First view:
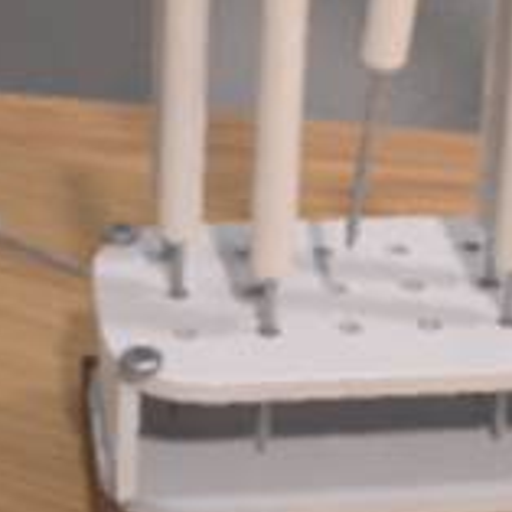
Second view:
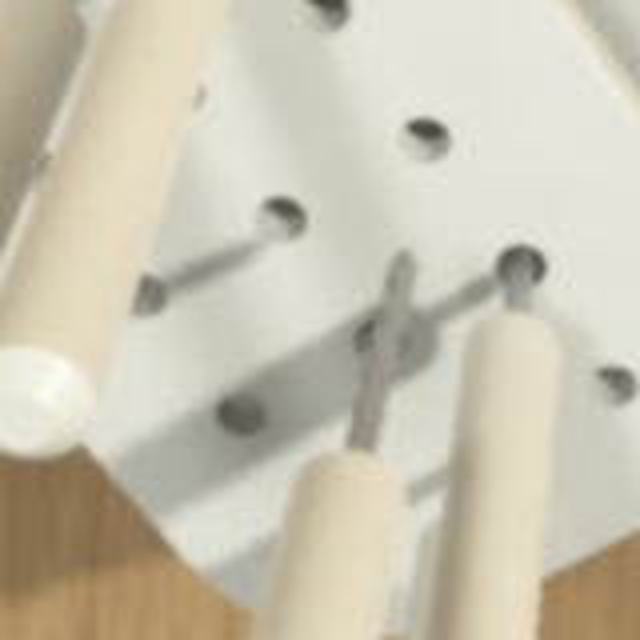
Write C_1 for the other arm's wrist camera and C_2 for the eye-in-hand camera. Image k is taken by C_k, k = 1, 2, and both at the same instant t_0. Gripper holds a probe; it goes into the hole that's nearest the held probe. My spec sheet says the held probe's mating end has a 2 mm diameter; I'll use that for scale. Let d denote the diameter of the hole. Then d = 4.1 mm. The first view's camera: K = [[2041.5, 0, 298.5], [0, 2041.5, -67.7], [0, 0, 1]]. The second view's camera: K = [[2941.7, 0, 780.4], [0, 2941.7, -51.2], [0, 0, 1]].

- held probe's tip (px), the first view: [348, 252]
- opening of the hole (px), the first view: [349, 327]
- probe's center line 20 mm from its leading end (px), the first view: [367, 141]
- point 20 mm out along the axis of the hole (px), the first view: [356, 216]
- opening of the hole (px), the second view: [424, 141]
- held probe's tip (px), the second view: [408, 246]
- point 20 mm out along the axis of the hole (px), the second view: [399, 285]
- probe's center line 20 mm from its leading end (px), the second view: [375, 383]
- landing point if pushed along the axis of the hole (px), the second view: [424, 152]
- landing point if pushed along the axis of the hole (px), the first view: [343, 326]
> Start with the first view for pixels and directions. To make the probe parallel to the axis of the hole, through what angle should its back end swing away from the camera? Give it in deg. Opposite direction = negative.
1
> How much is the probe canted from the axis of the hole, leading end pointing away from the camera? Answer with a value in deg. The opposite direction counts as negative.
1
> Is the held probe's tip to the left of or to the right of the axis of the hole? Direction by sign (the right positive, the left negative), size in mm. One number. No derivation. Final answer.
-1
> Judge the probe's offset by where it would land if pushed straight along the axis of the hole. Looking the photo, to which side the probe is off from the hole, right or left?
Left
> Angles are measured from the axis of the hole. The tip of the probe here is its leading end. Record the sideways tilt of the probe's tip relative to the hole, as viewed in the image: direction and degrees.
Left, 6°
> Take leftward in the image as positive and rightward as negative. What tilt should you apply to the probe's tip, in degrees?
-6°
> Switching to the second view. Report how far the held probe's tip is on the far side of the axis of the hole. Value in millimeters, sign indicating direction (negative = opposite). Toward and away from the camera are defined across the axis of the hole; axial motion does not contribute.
1
